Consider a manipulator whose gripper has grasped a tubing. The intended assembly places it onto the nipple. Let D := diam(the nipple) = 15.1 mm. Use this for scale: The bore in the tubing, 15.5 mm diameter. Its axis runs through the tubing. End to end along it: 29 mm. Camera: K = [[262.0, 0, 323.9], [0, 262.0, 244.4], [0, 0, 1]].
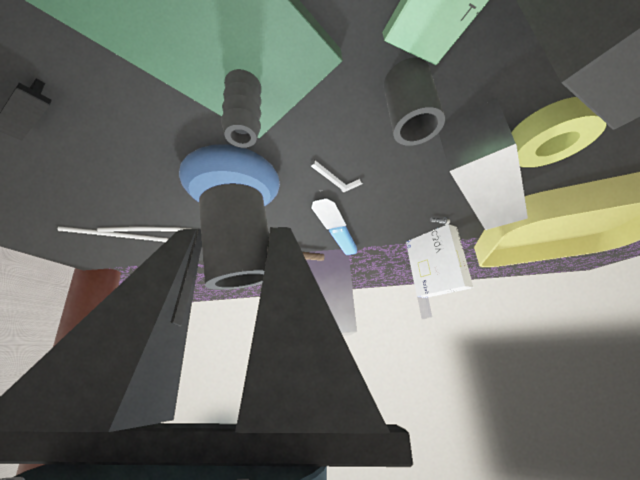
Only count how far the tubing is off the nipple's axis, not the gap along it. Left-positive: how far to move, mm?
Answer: -1.7 mm
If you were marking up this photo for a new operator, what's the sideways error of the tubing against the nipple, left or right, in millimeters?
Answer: Left, 1.7 mm
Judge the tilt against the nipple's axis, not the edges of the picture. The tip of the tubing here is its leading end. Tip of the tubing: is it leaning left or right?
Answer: Left.
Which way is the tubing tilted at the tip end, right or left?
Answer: Left
